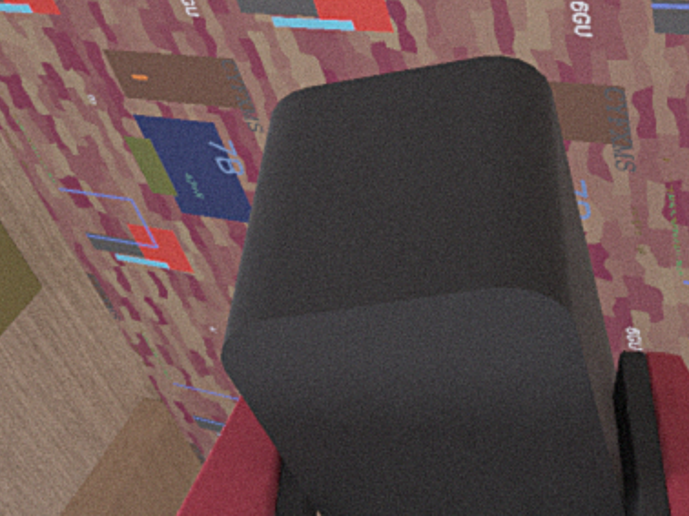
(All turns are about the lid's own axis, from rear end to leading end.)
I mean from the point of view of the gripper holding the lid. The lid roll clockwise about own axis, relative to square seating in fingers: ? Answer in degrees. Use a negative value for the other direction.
-13

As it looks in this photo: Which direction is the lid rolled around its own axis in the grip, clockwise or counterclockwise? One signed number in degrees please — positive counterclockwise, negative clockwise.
13

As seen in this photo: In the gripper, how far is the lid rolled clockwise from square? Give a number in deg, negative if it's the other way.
-13
